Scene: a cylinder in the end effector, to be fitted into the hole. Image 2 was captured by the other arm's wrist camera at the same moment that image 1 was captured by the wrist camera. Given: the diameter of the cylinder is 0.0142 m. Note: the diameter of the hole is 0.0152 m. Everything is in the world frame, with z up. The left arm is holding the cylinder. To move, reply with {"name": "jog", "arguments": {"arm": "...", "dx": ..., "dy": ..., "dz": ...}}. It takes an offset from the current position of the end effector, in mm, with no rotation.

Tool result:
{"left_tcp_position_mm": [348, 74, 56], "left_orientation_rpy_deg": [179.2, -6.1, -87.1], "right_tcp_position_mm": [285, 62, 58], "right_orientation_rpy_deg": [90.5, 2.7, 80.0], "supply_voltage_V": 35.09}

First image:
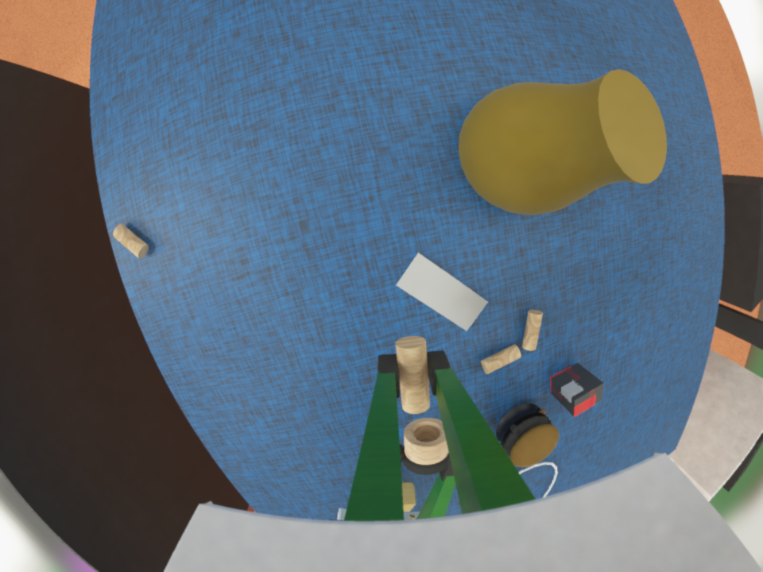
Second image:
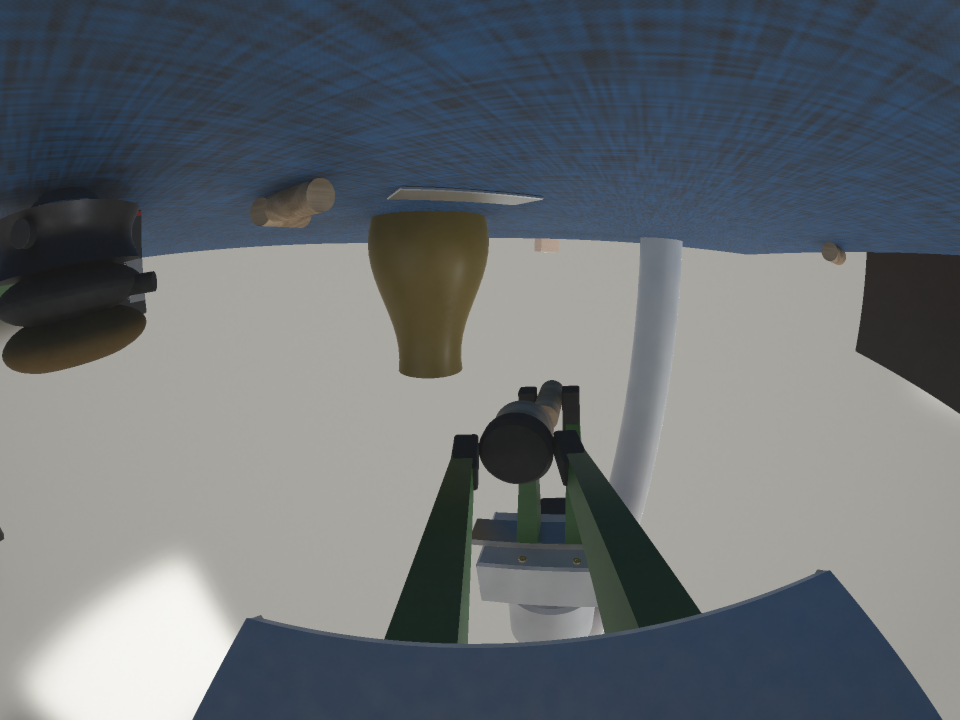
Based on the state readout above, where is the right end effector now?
[285, 62, 58]

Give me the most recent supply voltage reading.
35.09 V
